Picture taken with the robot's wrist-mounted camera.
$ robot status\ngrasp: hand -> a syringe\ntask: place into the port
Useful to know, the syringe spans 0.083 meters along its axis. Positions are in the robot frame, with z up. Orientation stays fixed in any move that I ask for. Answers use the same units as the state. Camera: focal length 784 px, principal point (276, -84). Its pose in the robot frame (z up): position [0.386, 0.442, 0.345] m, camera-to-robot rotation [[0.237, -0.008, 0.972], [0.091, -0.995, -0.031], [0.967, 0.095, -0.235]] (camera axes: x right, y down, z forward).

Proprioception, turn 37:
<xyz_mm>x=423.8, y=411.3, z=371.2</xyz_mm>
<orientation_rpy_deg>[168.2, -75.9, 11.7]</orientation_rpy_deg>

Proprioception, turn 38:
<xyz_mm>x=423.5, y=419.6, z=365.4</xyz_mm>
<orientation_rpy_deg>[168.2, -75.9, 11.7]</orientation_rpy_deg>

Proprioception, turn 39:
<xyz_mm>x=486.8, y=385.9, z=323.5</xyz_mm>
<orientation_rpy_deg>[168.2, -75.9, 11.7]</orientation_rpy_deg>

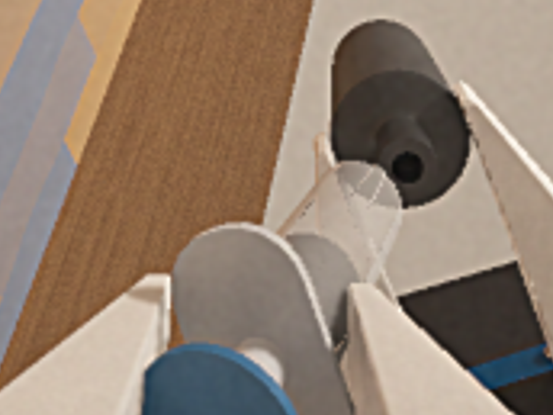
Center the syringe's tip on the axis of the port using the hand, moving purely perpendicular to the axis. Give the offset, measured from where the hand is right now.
x=1.0, y=0.6, z=6.3
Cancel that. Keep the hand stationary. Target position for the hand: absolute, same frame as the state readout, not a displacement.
x=486.8, y=385.9, z=323.5
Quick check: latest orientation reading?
[168.2, -75.9, 11.7]
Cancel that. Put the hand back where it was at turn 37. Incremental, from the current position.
x=-63.0, y=25.4, z=47.7
